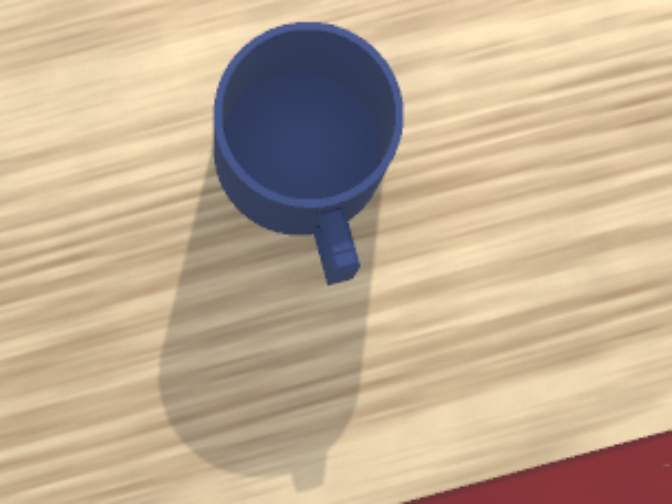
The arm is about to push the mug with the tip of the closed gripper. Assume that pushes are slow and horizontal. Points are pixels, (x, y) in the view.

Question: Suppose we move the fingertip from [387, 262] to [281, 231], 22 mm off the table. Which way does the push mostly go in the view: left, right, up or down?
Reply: left

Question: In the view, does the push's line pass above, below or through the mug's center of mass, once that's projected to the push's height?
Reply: Below it

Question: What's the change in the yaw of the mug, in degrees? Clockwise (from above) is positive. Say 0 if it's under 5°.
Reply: 33
